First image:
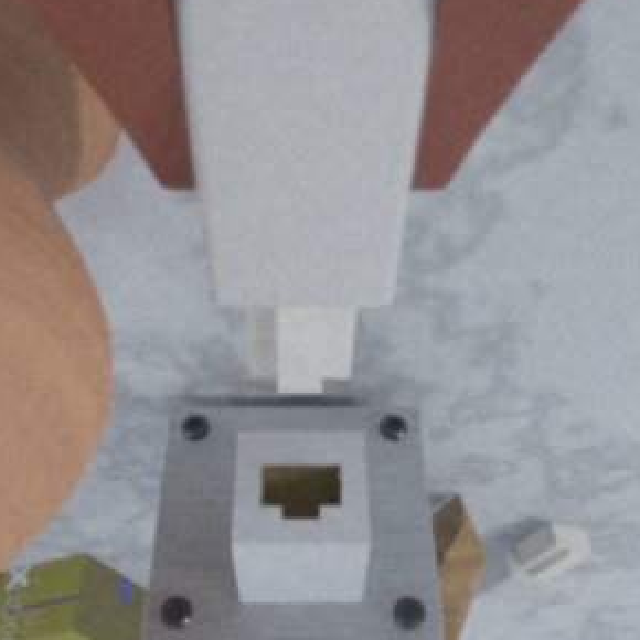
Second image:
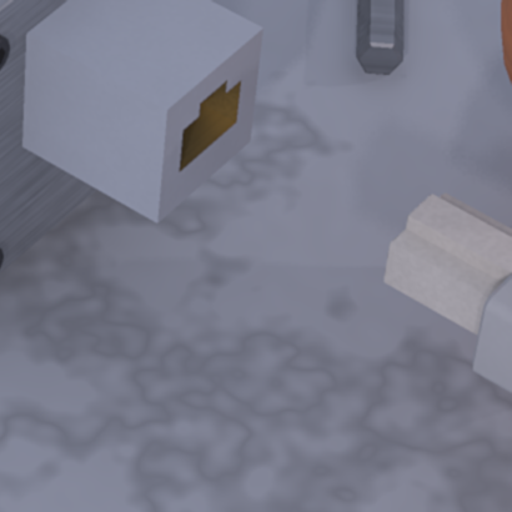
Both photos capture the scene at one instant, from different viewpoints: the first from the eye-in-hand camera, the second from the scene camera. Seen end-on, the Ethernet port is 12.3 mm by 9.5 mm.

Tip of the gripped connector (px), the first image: [300, 357]
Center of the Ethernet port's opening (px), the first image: [301, 485]
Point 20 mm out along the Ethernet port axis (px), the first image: [300, 408]
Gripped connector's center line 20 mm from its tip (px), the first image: [302, 230]
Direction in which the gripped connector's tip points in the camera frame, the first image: [-0.01, 0.62, 0.79]
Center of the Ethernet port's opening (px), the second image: [210, 126]
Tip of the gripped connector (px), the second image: [413, 236]
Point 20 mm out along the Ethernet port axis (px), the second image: [341, 197]
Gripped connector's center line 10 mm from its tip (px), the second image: [482, 275]
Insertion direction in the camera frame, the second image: [-0.75, -0.47, 0.45]
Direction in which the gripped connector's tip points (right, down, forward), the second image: [-0.75, -0.48, 0.46]
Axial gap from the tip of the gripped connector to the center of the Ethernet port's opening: 30.5 mm
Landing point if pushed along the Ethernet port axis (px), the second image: [210, 126]
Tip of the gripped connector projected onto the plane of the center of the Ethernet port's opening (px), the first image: [301, 484]

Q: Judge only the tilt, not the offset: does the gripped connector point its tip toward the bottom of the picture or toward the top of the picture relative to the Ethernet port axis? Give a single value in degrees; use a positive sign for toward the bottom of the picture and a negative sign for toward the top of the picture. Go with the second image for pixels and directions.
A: -1

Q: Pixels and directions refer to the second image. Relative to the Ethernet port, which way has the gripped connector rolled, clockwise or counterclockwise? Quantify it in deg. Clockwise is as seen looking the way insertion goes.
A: 0°
